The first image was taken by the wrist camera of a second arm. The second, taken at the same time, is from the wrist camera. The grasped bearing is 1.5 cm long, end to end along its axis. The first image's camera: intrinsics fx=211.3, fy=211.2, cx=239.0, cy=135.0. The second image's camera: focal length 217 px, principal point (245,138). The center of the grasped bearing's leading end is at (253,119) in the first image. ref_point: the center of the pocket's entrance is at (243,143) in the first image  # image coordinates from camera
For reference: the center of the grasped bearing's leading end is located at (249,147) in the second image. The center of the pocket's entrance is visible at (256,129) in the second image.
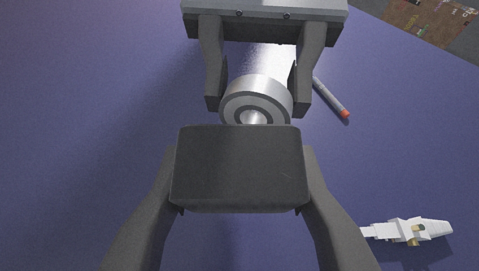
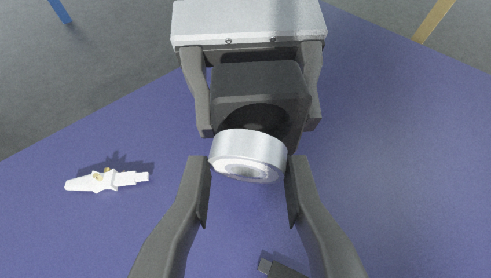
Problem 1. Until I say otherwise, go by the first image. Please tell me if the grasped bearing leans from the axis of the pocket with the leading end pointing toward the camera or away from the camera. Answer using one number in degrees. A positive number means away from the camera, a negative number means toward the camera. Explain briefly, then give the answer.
Leading end at (253,119)
10 mm back along its center line: (256,108)
If it were straight, that would be at (252,106)
The difference has a component of 1.8 px away from the camera
At about 0.86 px/mm, that's 1.8 / 0.86 = 2.1 mm
Its tail end leans asin(2.1 / 10) = 12° that way, so its leading end points toward the camera
Final answer: -12
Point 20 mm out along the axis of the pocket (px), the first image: (243,114)
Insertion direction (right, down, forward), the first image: [0.00, 0.91, -0.42]
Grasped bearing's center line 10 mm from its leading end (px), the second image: (246,163)
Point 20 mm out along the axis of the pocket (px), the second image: (260,154)
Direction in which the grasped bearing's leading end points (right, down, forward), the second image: [0.18, -0.88, 0.44]
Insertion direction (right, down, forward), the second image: [-0.08, -0.78, 0.62]
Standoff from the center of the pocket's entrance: 15.4 mm
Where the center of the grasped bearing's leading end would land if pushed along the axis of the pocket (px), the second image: (247,128)
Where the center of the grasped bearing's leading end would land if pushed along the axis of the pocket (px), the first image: (253,142)
